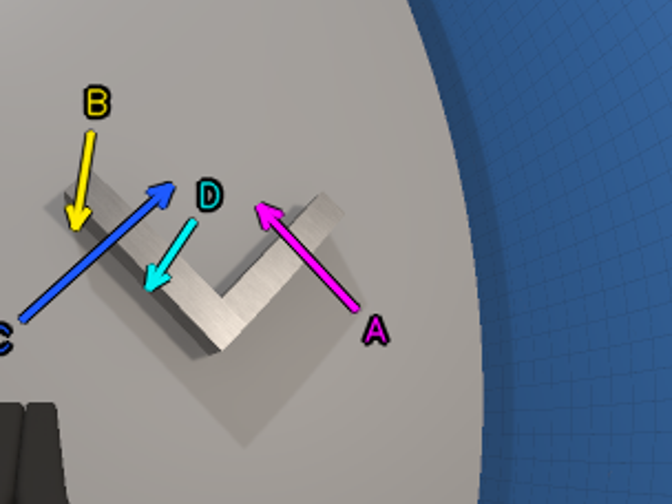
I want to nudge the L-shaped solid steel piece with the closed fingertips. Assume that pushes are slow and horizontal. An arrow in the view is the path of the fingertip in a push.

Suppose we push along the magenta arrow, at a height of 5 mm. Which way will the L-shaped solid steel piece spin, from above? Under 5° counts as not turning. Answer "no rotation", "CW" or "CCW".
CCW
